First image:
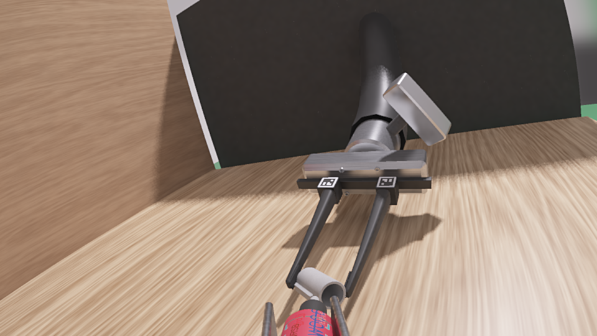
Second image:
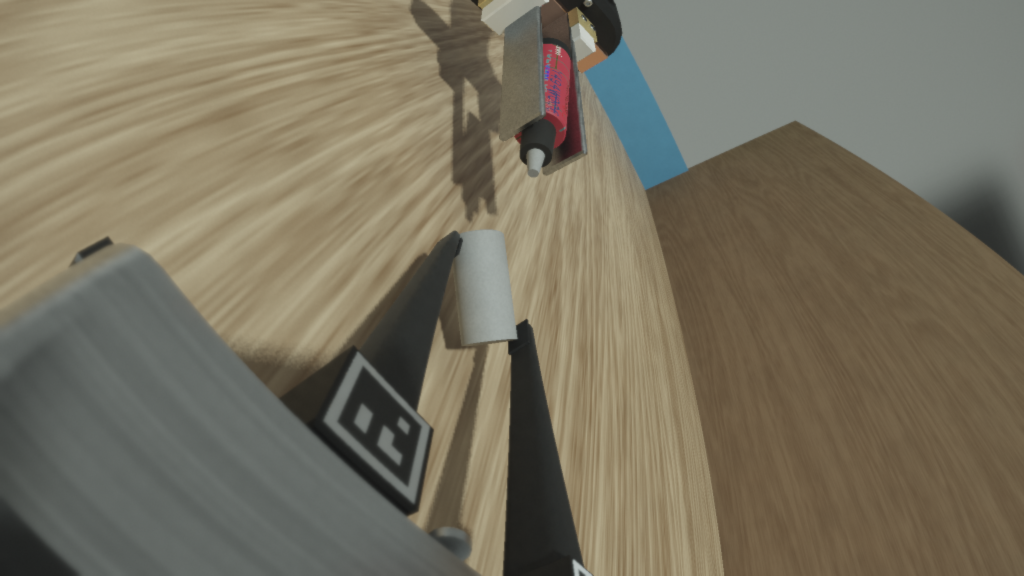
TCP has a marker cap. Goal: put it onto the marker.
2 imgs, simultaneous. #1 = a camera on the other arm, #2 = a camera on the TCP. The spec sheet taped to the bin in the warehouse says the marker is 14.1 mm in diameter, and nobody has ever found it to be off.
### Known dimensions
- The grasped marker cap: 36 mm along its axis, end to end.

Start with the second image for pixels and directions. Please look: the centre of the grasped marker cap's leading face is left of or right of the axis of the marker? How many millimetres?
left, 16 mm
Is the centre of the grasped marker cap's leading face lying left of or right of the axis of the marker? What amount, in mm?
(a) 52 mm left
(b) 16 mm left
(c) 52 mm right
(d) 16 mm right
b
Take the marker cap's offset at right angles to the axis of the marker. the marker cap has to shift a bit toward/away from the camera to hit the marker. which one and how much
toward, 6 mm
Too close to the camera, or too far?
Too far.
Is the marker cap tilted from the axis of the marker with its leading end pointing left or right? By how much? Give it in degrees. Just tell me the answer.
left, 17°
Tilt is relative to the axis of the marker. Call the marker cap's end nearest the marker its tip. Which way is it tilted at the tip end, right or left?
left
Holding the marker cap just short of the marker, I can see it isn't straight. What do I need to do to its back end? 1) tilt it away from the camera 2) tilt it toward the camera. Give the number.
2
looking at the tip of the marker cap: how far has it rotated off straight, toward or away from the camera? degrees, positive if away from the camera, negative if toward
-25°
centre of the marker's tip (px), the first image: x=314, y=299
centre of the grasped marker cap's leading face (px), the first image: x=332, y=295
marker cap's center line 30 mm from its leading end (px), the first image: x=311, y=282
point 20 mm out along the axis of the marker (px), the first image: x=317, y=281
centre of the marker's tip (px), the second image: x=533, y=173
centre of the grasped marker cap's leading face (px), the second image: x=476, y=237
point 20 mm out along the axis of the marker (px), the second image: x=527, y=211
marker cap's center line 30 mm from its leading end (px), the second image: x=487, y=324
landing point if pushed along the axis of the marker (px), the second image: x=490, y=178
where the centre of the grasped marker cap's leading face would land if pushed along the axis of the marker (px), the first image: x=331, y=323
